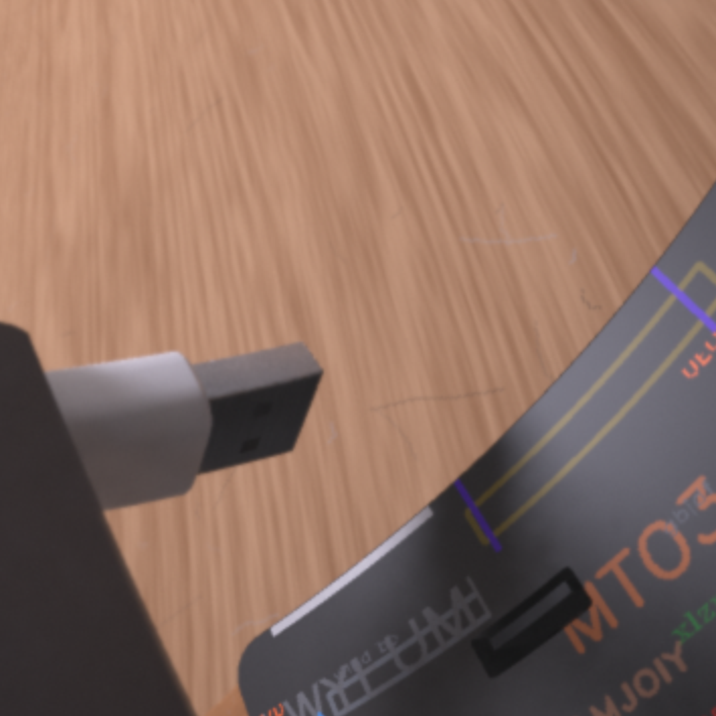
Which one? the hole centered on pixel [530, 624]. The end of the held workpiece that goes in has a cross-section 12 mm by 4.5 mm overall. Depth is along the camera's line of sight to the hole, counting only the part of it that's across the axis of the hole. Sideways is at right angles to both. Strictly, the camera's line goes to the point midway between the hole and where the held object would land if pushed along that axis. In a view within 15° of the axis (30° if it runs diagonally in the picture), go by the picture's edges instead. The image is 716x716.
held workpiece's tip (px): (299, 397)
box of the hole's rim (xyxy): [469, 564, 595, 681]
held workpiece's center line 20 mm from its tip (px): (100, 440)
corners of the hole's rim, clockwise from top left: (469, 641), (568, 564), (595, 604), (490, 681)
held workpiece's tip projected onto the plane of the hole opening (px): (408, 422)
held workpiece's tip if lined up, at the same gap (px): (423, 642)

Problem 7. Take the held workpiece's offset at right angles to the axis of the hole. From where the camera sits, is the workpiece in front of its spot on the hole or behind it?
behind

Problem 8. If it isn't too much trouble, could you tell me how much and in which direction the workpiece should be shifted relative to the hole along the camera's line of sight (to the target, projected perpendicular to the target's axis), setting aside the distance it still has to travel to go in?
18.8 mm toward the camera

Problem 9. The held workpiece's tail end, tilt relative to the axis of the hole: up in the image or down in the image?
down

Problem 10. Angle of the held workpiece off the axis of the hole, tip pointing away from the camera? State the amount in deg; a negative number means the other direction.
-19

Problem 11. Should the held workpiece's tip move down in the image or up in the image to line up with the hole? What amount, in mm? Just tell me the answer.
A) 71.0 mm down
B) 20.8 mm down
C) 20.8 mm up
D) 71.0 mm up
B

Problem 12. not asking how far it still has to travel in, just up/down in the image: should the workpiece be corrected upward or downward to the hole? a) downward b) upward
a
